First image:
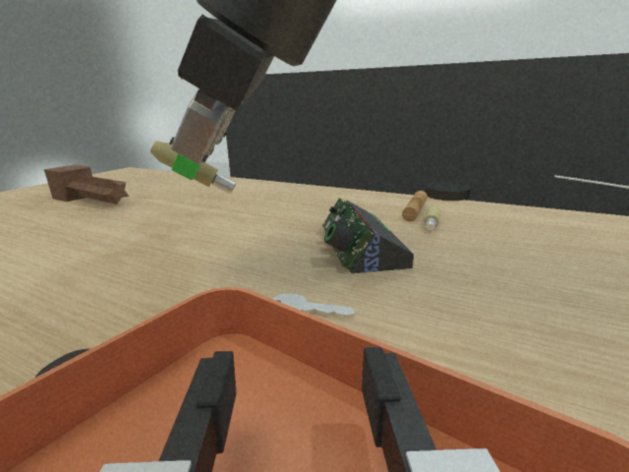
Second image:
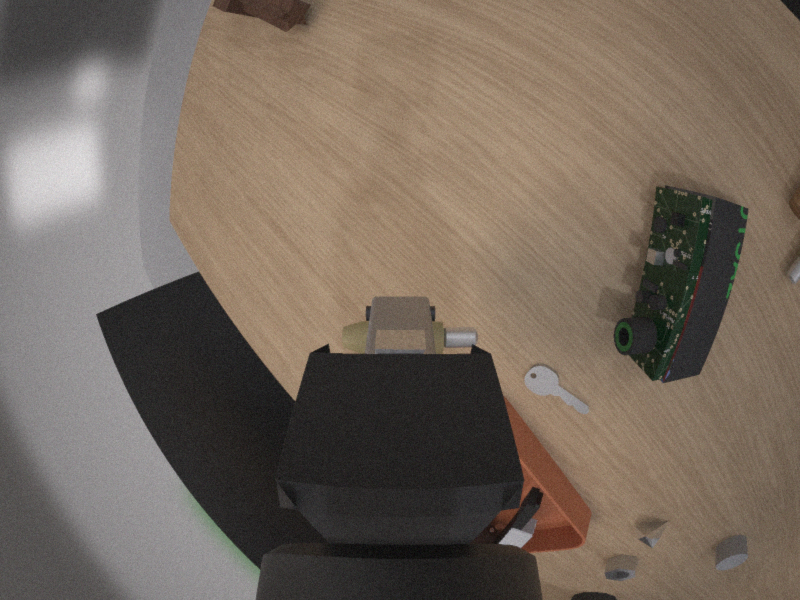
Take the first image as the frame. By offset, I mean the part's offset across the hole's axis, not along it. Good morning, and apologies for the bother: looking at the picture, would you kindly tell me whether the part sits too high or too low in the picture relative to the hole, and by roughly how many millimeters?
Too low, by 4 mm

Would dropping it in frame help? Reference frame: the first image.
No

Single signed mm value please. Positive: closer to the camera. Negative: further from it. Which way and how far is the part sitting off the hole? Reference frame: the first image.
-2

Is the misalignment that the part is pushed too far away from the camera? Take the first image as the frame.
Yes
